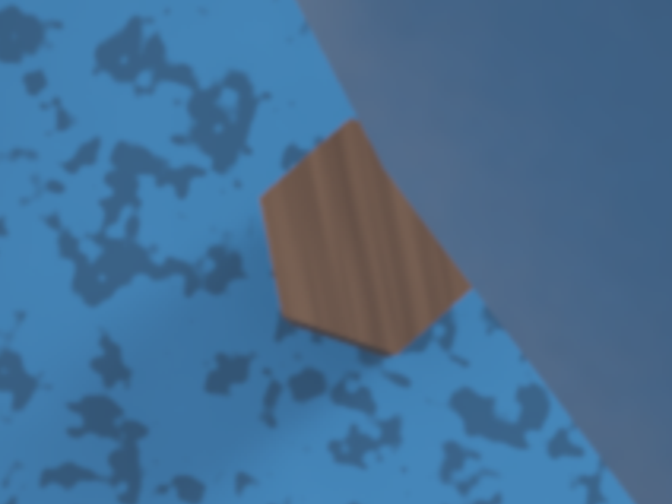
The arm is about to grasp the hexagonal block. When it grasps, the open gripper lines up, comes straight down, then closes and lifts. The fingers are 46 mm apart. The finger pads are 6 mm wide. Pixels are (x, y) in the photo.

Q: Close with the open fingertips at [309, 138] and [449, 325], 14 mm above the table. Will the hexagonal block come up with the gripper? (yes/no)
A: yes
